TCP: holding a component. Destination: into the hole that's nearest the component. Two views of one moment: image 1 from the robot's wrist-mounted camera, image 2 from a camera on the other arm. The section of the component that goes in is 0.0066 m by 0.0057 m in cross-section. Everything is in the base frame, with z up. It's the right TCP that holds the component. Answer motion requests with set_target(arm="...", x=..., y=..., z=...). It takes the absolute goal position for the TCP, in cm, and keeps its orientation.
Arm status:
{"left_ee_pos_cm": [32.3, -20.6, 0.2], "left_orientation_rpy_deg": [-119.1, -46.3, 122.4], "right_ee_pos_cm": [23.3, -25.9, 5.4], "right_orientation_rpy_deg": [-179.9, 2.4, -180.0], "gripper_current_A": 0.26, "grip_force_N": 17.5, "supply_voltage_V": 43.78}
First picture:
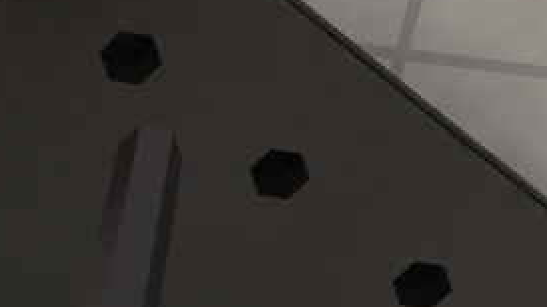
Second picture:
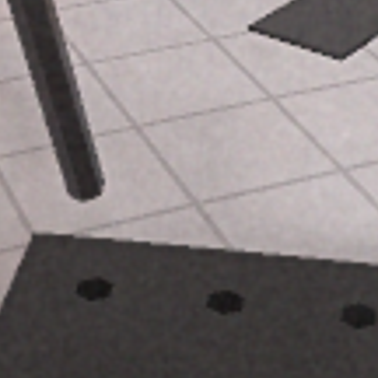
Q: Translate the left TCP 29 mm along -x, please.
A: set_target(arm="left", x=29.4, y=-20.6, z=0.2)

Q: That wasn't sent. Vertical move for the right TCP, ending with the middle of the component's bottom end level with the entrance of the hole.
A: set_target(arm="right", x=23.3, y=-25.9, z=3.2)

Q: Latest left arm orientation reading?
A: [-119.1, -46.3, 122.4]
